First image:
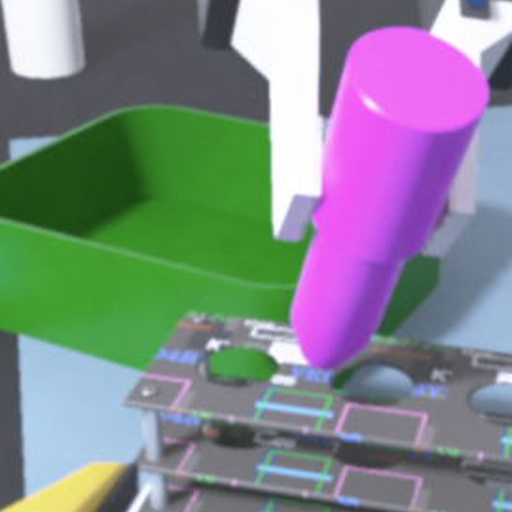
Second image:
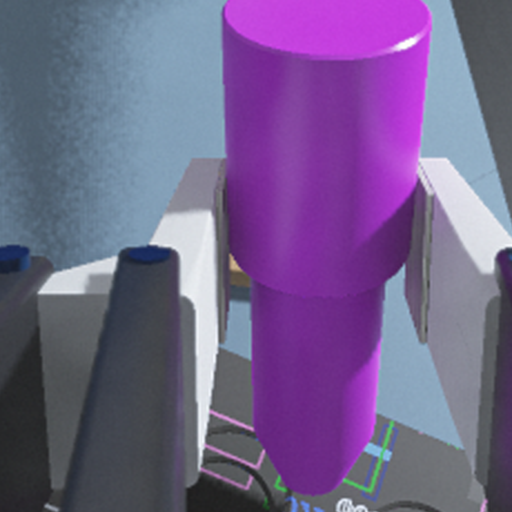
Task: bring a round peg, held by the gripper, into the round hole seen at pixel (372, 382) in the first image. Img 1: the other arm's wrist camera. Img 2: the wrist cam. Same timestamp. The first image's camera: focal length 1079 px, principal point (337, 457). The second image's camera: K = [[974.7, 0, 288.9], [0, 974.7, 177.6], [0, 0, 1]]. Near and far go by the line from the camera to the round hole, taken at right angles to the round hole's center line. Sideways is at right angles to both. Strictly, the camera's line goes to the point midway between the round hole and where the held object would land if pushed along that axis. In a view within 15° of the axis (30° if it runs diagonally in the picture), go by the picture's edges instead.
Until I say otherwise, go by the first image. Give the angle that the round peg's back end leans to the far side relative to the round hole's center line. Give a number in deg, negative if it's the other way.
-23
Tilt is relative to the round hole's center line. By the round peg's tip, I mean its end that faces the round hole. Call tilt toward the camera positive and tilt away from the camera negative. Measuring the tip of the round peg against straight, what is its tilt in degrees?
-23°
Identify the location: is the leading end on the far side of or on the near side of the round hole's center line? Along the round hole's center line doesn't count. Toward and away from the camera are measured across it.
near side
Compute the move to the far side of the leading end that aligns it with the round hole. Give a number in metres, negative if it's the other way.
+0.0033
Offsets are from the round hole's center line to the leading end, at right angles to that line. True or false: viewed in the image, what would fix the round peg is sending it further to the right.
True
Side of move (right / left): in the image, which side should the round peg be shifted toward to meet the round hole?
Right
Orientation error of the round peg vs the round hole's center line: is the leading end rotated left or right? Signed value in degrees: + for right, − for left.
-12
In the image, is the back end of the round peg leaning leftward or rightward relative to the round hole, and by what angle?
Rightward, 12°
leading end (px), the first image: (323, 350)
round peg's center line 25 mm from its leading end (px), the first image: (343, 292)
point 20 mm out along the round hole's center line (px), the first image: (375, 318)
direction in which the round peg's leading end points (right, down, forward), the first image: [-0.22, 0.50, 0.84]
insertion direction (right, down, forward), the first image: [-0.02, 0.81, 0.59]
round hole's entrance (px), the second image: (229, 487)
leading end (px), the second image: (312, 468)
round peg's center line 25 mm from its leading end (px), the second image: (315, 371)
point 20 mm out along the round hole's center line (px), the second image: (243, 457)
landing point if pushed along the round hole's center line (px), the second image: (301, 485)
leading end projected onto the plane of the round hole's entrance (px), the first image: (322, 387)
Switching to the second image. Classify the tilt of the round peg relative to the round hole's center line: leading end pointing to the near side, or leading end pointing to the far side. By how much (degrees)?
18 deg to the near side
